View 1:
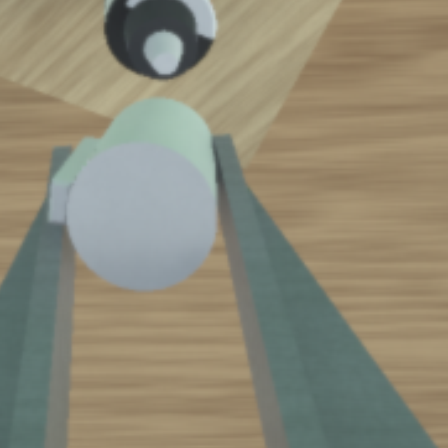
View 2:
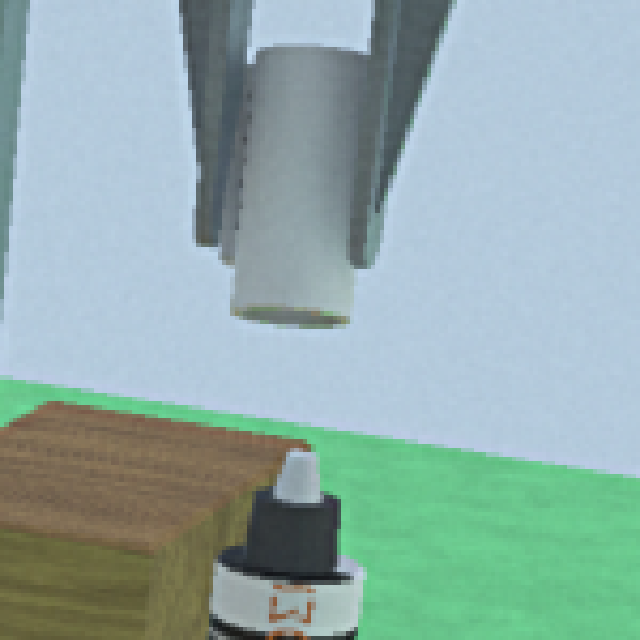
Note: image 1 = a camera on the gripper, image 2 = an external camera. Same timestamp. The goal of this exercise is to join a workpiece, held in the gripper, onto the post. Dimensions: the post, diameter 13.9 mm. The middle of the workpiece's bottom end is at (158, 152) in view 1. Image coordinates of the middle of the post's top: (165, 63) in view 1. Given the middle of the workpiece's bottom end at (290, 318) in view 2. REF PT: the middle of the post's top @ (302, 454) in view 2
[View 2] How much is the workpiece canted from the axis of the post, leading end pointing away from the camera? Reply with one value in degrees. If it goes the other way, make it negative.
-20
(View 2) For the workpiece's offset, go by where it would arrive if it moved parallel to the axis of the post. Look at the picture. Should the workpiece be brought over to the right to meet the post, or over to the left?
right
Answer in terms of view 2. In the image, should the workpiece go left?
No
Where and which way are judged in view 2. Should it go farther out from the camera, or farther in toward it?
Farther out from the camera, 4.7 mm.
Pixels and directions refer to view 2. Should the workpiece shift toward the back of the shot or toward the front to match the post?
Toward the back
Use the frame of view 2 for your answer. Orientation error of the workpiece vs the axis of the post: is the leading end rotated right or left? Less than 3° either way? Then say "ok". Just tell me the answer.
ok
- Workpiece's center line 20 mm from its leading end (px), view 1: (150, 181)
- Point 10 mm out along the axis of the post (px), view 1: (169, 89)
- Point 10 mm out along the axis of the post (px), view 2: (309, 386)
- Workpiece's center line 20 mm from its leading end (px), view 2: (304, 178)
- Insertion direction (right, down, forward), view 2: [-0.06, 0.95, 0.31]
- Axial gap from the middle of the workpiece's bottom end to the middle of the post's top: 20.6 mm
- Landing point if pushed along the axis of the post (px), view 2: (275, 459)
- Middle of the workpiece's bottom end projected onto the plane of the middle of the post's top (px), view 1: (152, 92)
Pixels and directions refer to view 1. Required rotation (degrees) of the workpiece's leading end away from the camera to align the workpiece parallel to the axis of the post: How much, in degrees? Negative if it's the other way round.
-20
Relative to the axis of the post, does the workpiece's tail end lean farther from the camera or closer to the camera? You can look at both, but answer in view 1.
Closer
